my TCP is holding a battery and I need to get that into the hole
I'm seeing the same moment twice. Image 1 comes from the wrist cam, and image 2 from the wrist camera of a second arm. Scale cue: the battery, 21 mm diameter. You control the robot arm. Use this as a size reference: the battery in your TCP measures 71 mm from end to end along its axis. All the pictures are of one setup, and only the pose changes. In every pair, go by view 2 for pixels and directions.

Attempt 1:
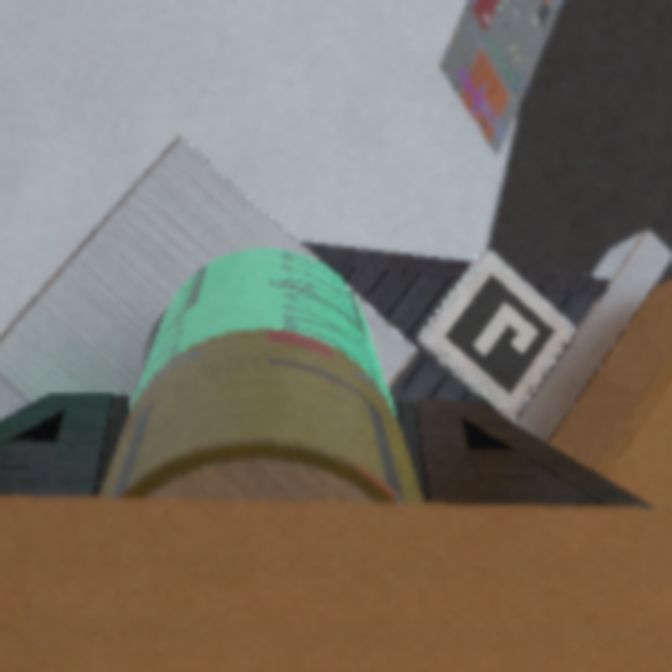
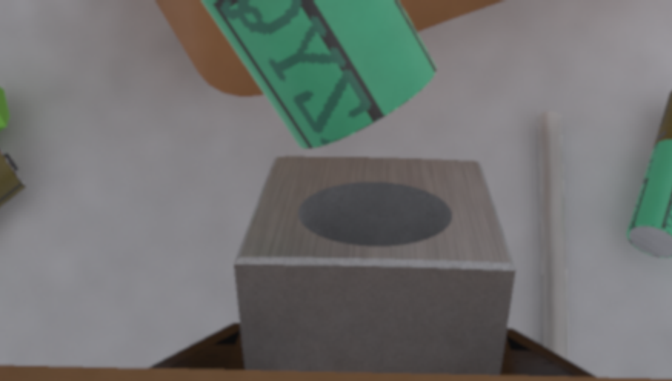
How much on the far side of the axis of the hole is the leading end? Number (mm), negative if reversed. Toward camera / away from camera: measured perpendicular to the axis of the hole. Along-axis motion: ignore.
2
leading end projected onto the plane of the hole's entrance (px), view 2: [365, 205]

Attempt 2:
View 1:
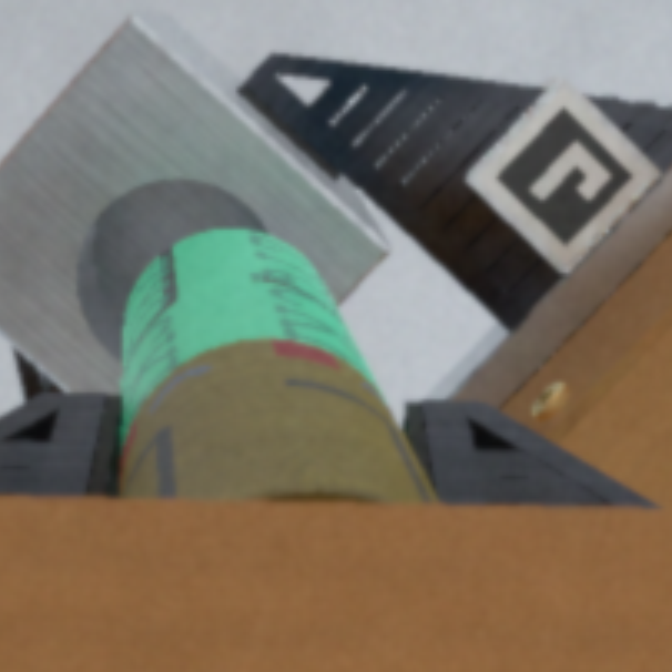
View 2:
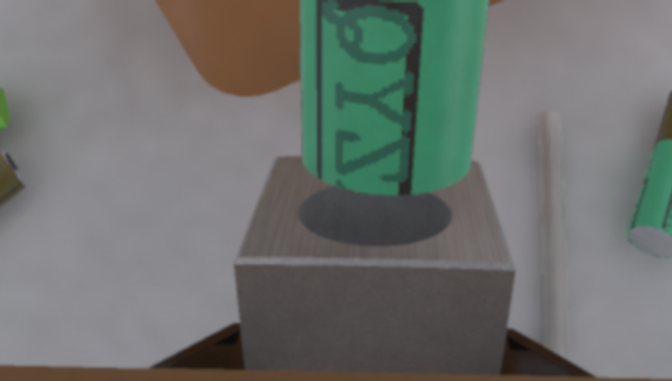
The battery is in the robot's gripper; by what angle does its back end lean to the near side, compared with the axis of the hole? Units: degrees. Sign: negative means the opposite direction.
5.0
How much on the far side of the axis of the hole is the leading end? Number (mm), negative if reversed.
-6
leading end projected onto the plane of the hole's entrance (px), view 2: [384, 231]

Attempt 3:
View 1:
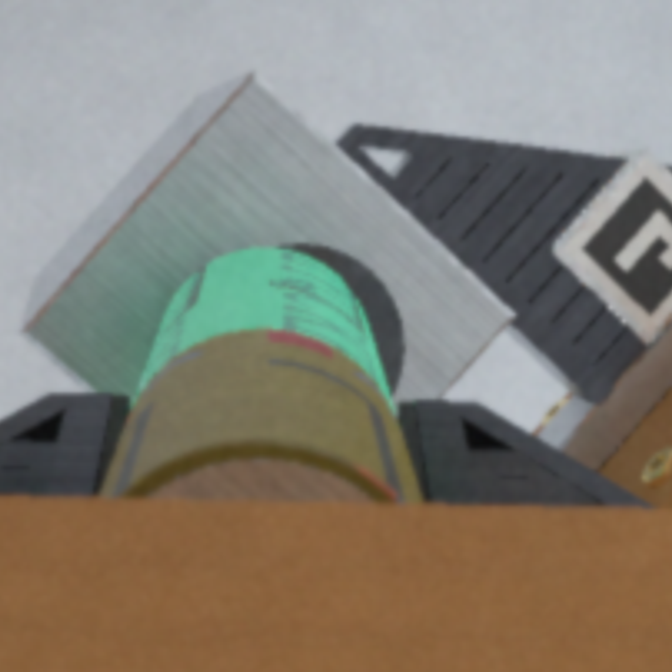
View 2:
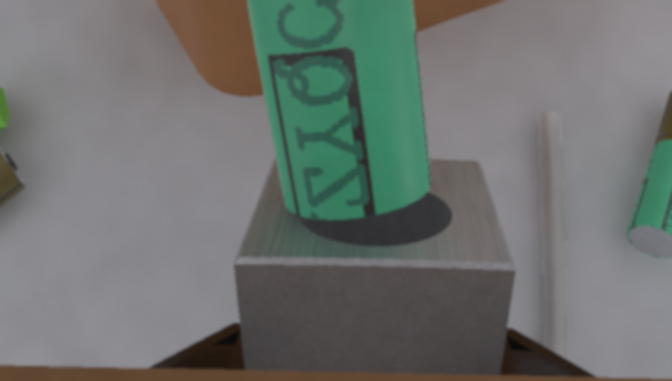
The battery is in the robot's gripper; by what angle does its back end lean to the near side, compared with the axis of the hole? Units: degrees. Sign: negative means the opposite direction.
-2.6
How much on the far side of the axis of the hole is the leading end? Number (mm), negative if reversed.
3
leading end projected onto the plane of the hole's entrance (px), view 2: [357, 202]

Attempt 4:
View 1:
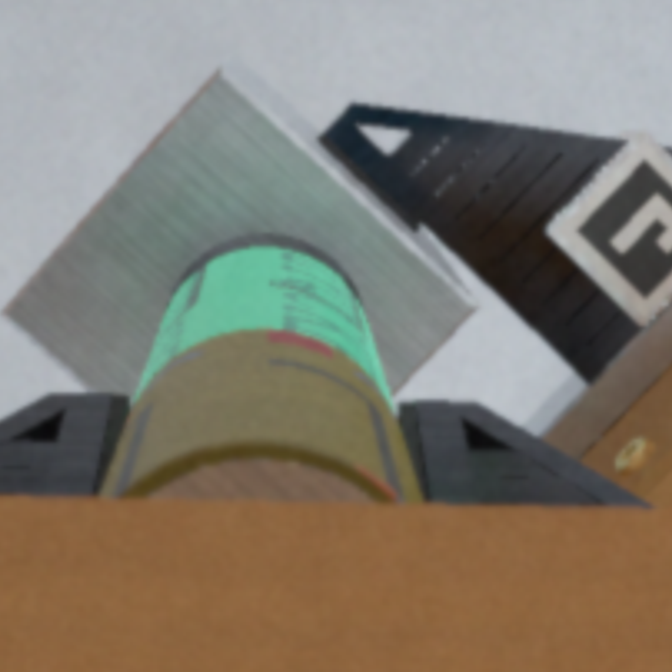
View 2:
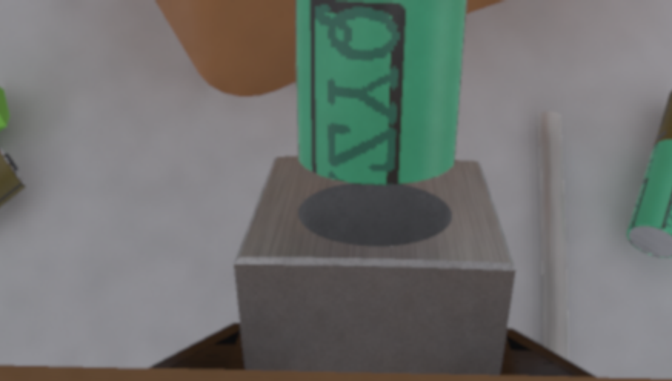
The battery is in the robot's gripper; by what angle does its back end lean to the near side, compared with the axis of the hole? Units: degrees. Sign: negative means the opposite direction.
0.0
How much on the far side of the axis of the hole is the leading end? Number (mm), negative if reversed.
0
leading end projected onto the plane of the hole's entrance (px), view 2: [375, 210]

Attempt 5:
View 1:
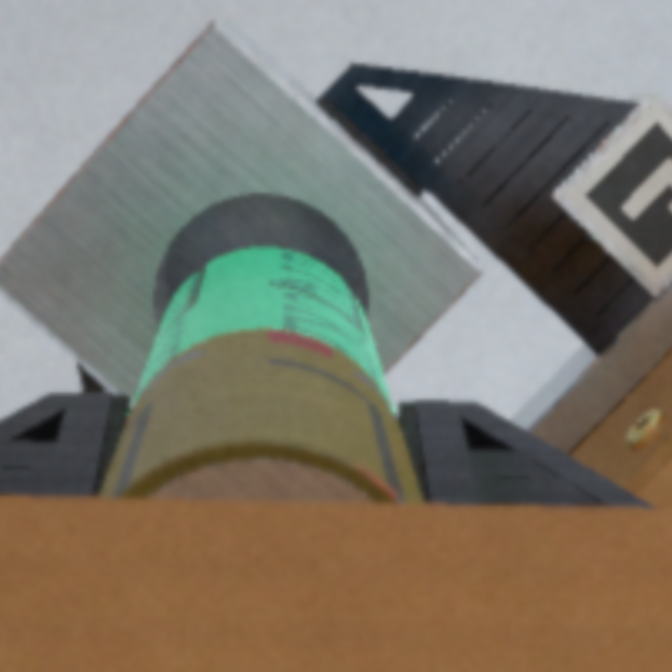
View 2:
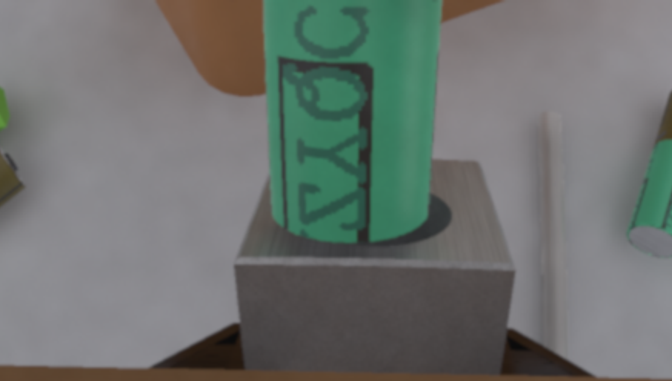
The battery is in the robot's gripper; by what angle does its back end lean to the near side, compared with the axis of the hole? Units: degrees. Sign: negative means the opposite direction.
0.0
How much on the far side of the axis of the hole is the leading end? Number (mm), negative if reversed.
-3
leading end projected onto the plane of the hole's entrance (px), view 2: [350, 221]

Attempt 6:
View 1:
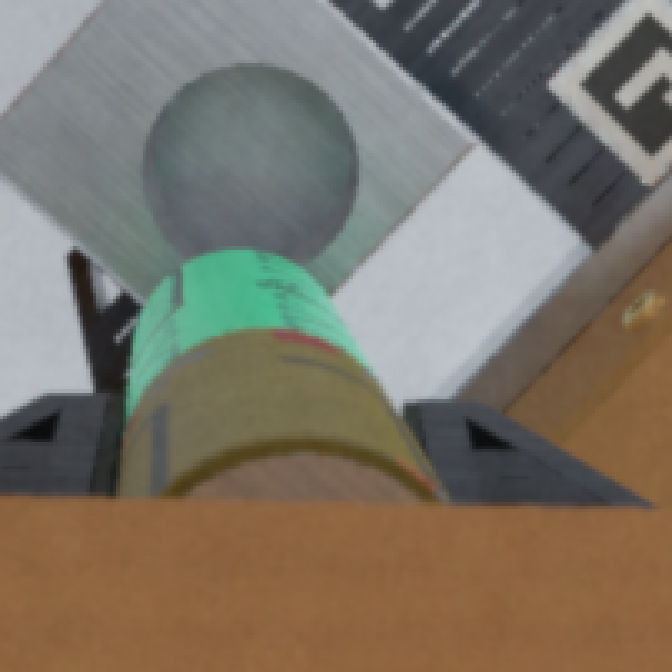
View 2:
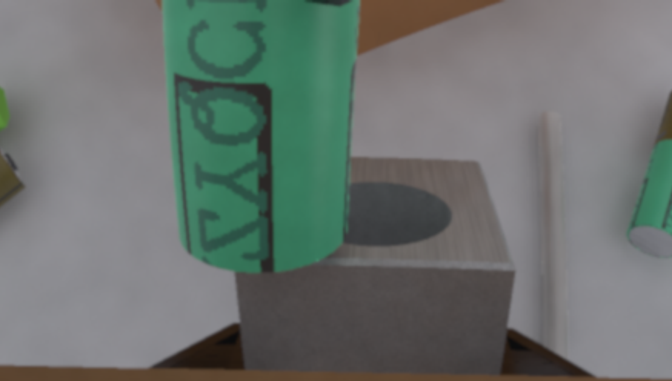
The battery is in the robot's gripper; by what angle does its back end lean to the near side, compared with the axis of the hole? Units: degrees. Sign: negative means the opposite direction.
3.2
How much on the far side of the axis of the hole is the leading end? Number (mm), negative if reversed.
-10
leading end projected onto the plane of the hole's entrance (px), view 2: [264, 246]
